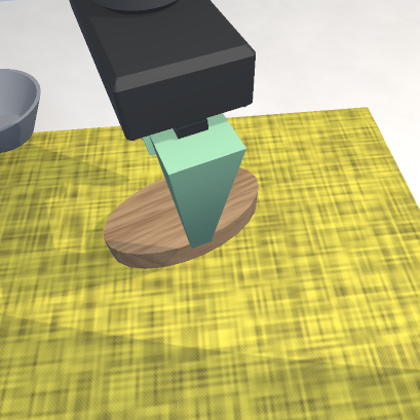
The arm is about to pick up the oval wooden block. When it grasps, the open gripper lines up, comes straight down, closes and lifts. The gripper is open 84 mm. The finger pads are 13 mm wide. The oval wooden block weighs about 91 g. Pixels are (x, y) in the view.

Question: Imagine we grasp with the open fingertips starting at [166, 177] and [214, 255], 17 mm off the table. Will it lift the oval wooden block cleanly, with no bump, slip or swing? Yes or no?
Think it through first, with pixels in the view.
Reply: Way in: clear.
The fingers overlap it by 7 mm from their tips.
Width at the pads: 66 mm
Once gripped, the pads press on it head-on.
Weight: about 91 g
Center of mass: [185, 214], 1 mm horizontally from the middle of where it's gripped
The pads can hold that.
Answer: Yes
